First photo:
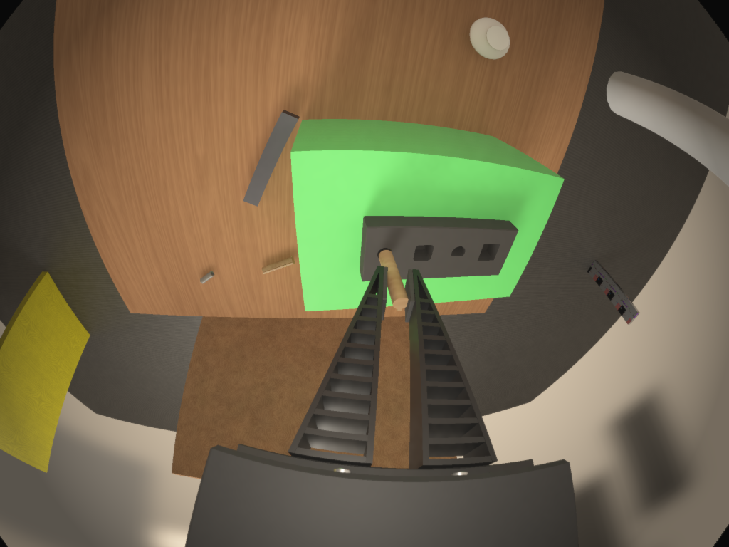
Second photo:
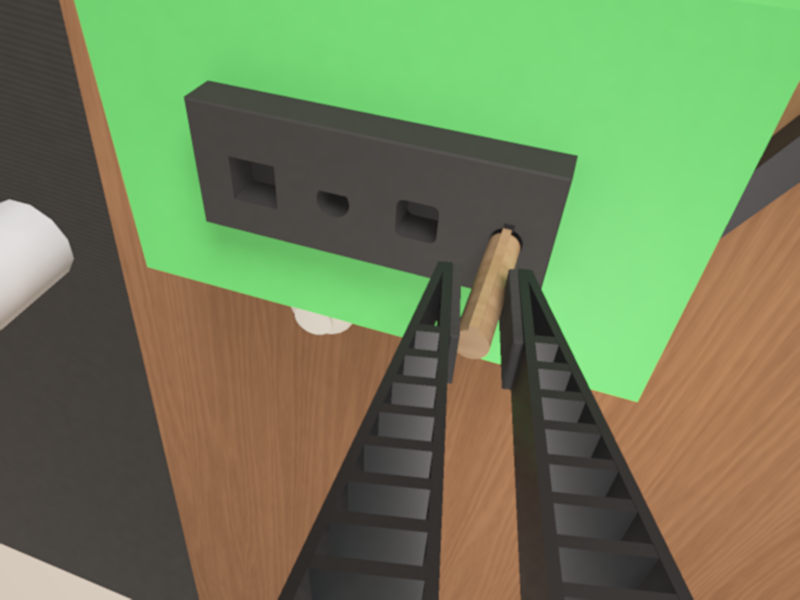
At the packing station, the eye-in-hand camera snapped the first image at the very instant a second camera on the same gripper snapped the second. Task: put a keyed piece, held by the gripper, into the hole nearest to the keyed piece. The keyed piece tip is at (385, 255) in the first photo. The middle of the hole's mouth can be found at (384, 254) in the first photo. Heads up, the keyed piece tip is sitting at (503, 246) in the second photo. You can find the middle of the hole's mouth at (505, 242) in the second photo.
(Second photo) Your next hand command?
It's lined up and straight, so slide it straight in.
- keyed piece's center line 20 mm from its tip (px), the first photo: (392, 276)
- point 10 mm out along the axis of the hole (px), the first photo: (388, 263)
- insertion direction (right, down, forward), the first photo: [-0.13, -0.68, 0.72]
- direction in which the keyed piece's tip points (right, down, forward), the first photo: [-0.13, -0.68, 0.72]
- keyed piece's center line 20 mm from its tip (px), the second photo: (489, 290)
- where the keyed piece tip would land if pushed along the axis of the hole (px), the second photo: (505, 243)
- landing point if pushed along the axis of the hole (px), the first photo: (384, 253)
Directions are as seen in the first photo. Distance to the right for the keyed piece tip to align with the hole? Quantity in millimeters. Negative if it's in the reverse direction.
0.0
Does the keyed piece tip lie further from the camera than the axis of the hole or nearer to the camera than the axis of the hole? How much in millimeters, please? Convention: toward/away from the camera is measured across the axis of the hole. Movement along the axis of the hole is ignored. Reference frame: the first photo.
0.1 mm nearer
